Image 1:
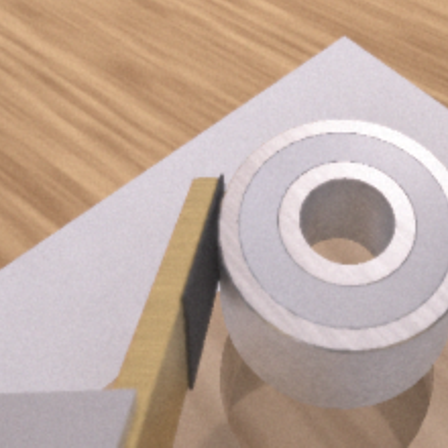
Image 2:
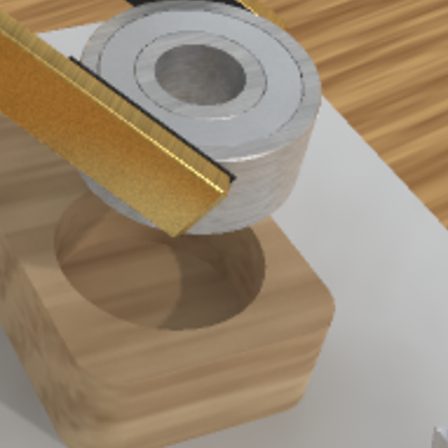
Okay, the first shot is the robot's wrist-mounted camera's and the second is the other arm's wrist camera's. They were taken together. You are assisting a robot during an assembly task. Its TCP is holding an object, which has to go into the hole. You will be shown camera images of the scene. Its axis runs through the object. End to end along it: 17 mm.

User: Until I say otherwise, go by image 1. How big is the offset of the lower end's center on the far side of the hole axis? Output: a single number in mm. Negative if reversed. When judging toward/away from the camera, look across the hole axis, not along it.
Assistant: +1
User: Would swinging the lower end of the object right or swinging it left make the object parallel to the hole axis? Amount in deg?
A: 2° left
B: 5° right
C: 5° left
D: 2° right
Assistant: B
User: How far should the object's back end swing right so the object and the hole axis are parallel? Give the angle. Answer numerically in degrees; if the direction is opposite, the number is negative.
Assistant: -5
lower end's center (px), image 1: (338, 279)
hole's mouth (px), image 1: (326, 362)
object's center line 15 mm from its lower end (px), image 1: (346, 225)
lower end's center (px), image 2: (184, 148)
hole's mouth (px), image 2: (159, 249)
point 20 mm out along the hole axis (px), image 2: (177, 168)
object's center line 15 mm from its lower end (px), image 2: (198, 82)
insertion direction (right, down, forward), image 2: [-0.04, 0.74, 0.67]
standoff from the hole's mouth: 27 mm
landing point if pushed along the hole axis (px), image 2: (158, 260)
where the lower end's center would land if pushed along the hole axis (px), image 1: (341, 358)
